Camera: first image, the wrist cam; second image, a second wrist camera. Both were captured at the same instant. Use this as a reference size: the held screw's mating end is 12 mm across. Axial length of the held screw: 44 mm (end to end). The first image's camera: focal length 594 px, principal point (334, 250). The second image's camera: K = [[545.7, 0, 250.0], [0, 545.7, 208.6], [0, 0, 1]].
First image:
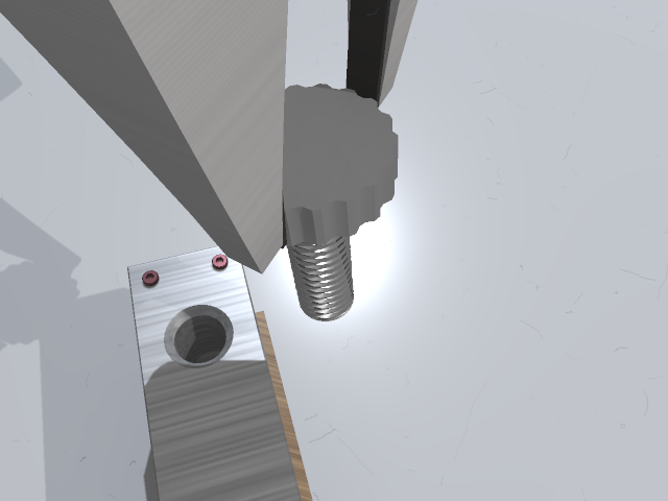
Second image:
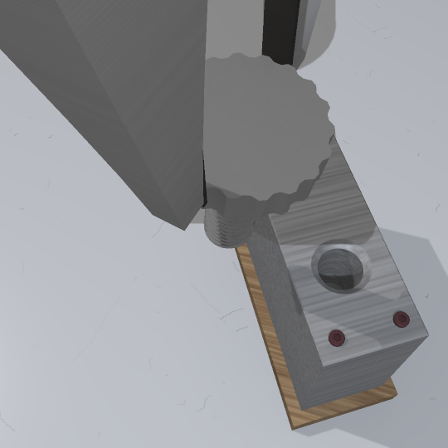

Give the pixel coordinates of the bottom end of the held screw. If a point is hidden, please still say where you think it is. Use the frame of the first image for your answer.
(326, 298)

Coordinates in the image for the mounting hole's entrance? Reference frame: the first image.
(198, 335)

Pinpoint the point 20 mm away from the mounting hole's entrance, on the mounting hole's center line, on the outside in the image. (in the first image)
(182, 297)

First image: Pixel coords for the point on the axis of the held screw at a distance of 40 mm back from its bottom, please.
(306, 160)

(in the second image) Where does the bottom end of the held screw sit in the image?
(228, 226)

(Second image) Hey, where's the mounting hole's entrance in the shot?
(341, 265)

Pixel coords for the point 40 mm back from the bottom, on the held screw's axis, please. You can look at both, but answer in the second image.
(246, 134)

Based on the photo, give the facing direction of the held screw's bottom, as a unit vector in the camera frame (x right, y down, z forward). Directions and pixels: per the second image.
[-0.12, 0.42, 0.90]

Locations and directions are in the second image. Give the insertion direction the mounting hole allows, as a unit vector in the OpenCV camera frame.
[-0.02, 0.52, 0.85]

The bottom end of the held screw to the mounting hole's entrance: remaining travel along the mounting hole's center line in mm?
20.5 mm

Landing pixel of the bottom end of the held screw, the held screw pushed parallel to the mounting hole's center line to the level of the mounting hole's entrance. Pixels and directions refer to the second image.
(229, 264)

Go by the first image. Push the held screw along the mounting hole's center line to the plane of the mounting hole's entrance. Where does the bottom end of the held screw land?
(325, 337)

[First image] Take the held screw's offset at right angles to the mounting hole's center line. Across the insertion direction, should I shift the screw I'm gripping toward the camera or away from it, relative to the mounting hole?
I should shift it away from the camera.

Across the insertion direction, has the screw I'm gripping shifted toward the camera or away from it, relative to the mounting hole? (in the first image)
It has shifted toward the camera.

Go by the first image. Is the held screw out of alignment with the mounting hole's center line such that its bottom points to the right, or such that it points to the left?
right

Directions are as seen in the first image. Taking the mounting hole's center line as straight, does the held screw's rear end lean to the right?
no

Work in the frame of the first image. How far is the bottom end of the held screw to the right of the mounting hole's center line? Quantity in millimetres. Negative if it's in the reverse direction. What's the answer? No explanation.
29.5

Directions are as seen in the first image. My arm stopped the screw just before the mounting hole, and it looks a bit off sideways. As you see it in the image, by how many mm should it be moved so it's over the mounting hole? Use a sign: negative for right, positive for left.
+29.5 mm

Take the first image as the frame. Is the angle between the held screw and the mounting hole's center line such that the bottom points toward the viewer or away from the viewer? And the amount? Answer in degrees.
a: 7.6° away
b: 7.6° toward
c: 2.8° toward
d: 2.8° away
b
